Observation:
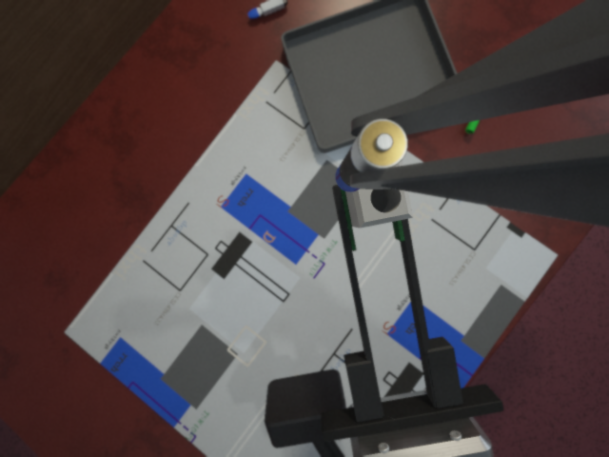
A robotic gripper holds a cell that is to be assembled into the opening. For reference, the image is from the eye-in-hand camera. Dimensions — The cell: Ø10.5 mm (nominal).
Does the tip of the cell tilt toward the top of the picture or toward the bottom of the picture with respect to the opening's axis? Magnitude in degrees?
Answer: Down, 2°
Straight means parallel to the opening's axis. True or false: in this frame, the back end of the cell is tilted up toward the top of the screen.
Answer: True
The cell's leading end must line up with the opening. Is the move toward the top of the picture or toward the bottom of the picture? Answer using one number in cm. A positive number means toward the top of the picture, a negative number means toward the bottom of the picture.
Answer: -0.62
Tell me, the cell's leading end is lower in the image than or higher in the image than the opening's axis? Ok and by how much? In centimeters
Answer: Higher, 0.62 cm
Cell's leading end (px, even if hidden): (350, 176)
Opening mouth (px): (385, 197)
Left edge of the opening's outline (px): (370, 197)
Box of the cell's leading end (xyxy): [335, 162, 364, 191]
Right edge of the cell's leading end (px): (364, 177)
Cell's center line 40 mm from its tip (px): (378, 148)
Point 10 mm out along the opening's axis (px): (391, 195)
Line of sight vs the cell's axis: 13°
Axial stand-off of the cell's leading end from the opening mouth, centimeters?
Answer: Can't tell exactly from nearly end-on: about 1.00 to 2.40 cm. A look from the side would help.
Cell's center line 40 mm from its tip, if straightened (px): (369, 154)
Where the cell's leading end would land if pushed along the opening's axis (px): (346, 181)
